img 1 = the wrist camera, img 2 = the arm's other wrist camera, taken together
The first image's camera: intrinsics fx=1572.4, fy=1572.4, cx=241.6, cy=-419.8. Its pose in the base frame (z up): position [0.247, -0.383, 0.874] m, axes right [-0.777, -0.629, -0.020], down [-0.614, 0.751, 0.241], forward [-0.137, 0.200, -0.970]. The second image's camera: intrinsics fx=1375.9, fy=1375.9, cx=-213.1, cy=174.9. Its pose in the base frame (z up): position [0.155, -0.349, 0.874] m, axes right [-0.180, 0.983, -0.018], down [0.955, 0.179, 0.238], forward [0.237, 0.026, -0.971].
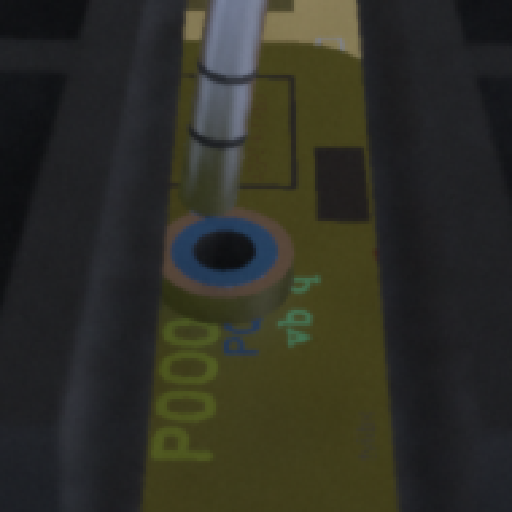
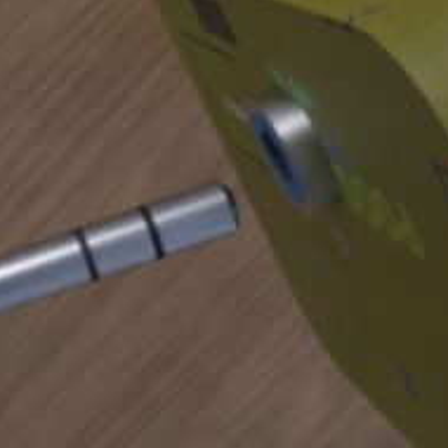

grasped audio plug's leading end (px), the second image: (232, 204)
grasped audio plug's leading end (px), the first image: (205, 204)
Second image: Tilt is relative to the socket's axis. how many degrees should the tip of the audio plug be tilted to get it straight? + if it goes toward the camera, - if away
+2°
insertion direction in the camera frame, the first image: [-0.01, 0.97, 0.24]
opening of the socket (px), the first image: (224, 250)
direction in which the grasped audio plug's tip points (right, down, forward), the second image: [0.94, -0.33, -0.10]
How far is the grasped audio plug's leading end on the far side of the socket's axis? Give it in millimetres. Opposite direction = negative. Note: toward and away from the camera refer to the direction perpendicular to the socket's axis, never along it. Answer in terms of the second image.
-0.6
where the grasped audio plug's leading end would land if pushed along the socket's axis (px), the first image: (205, 258)
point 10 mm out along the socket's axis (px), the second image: (194, 198)
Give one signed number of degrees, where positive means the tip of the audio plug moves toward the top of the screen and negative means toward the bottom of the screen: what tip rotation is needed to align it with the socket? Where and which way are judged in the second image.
7
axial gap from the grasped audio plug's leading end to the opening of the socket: 6.7 mm
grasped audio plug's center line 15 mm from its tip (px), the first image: (225, 80)
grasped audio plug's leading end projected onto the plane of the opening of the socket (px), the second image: (289, 176)
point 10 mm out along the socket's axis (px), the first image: (224, 170)
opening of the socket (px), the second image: (277, 157)
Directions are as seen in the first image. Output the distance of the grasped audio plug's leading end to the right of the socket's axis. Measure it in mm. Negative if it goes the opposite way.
-2.0
